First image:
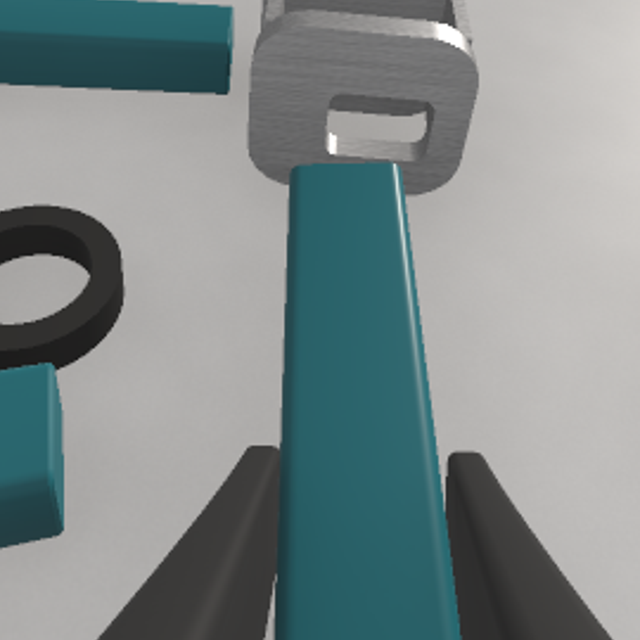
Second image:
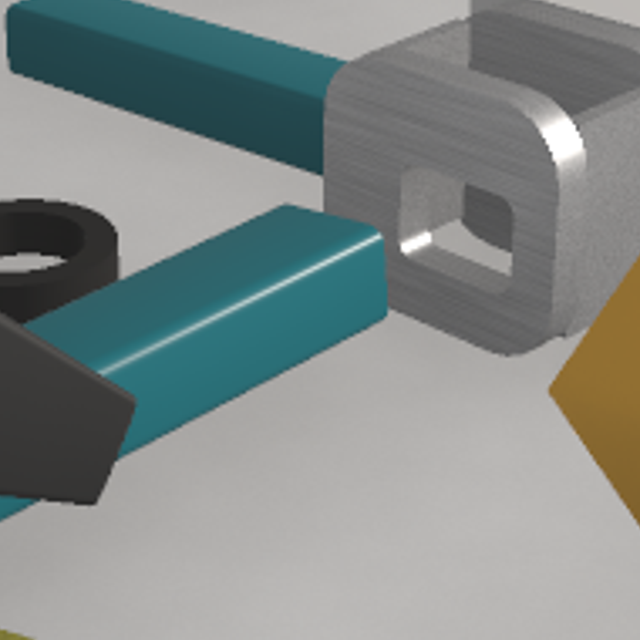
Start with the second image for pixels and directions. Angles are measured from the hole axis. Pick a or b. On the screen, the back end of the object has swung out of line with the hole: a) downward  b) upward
a
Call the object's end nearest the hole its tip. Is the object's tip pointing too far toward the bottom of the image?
No
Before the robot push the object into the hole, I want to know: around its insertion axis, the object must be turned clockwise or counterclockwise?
Clockwise
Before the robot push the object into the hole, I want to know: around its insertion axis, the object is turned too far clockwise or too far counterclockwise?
Too far counterclockwise
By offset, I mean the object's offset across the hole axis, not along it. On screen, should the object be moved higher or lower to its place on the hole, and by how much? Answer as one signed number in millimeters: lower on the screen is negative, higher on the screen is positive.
-3.3 mm
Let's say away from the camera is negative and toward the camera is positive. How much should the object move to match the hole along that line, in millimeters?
+6.2 mm
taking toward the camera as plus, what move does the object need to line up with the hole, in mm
+6.2 mm
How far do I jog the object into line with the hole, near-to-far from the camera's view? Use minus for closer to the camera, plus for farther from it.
-6.2 mm
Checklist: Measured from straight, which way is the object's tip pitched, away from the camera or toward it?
The tip is pitched 2° away from the camera.
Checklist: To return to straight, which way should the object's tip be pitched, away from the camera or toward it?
The tip should be pitched 2° toward the camera.
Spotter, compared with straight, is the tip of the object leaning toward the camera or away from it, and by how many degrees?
Away from the camera, 2°
